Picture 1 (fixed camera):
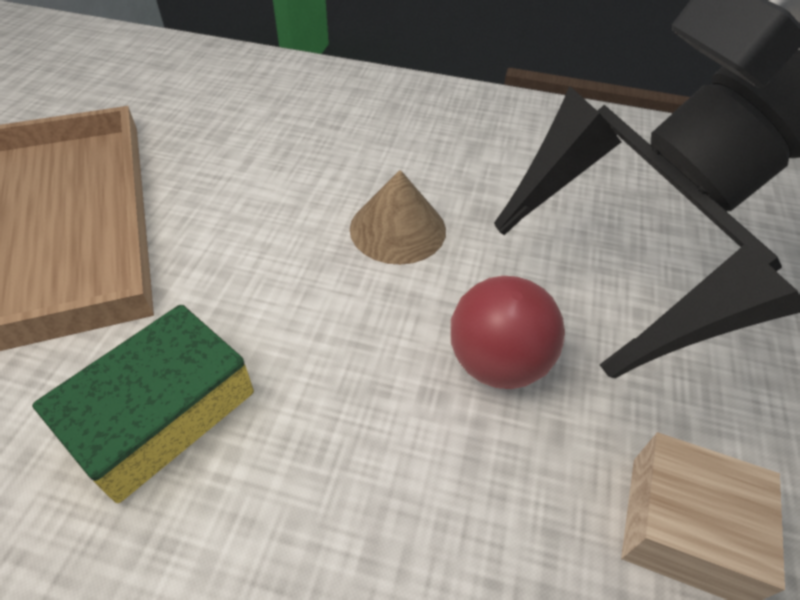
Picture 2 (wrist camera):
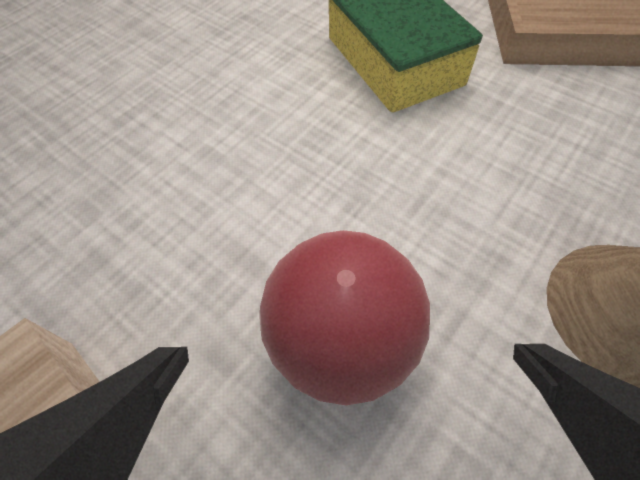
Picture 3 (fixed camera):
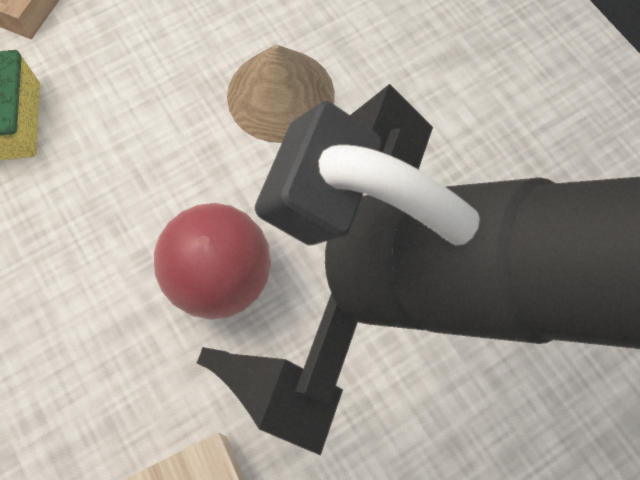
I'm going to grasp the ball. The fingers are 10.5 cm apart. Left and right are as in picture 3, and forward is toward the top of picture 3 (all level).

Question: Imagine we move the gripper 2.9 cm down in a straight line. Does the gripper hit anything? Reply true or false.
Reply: false
